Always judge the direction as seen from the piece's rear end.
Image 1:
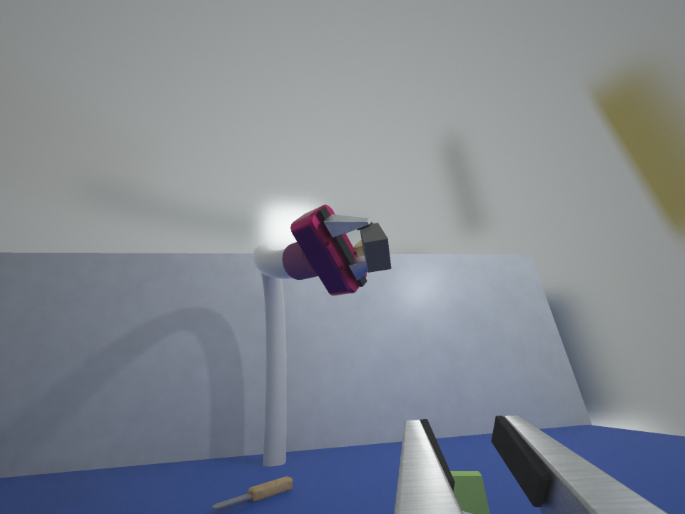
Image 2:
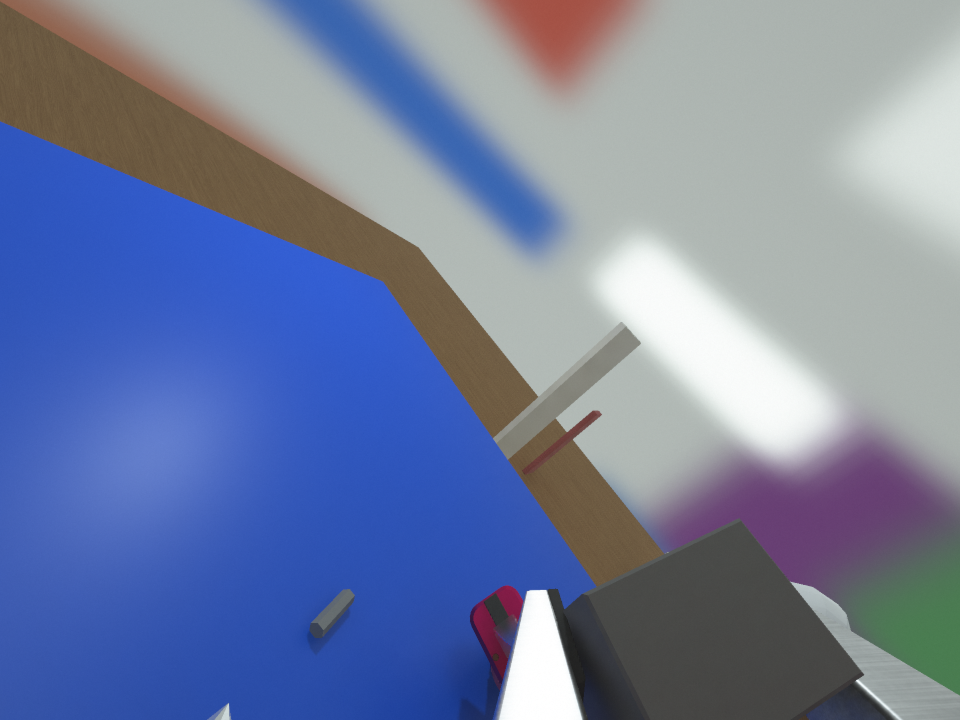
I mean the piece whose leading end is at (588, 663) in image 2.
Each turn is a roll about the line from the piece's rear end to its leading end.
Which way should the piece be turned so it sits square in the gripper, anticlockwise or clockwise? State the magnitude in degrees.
clockwise, 19°
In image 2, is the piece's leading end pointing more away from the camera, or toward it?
away
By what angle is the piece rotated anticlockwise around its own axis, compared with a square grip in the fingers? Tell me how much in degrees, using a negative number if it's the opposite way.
19
